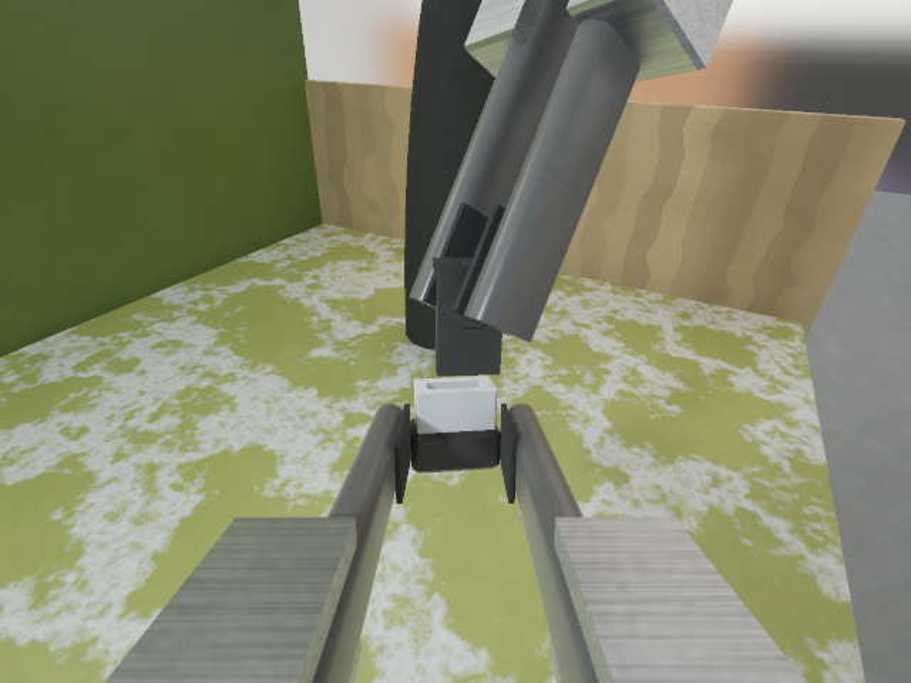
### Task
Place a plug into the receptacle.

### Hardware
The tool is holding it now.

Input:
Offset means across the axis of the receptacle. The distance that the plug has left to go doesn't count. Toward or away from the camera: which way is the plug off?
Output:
Toward the camera
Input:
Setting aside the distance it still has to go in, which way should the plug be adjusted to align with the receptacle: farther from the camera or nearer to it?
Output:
Farther
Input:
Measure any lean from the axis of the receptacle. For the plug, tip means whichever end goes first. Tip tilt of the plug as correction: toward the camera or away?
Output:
As correction, the tip should be tilted 4° toward the camera.
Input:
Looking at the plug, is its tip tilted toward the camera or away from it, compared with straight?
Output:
away
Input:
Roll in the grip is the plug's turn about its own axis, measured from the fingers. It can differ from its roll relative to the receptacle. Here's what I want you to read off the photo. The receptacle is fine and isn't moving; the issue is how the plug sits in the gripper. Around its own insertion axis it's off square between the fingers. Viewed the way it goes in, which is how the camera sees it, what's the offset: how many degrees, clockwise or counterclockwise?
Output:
29 degrees clockwise
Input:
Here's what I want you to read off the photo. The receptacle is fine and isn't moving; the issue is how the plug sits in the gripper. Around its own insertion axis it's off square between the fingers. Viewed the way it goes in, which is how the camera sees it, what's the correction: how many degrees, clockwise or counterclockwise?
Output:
29 degrees counterclockwise
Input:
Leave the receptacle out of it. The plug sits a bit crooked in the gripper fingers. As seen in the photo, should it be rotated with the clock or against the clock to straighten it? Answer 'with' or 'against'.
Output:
against
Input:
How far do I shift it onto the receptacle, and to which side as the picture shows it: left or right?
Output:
3.3 mm to the left
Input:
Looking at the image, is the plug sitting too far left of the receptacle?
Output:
No
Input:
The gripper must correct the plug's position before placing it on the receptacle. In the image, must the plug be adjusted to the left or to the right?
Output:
To the left
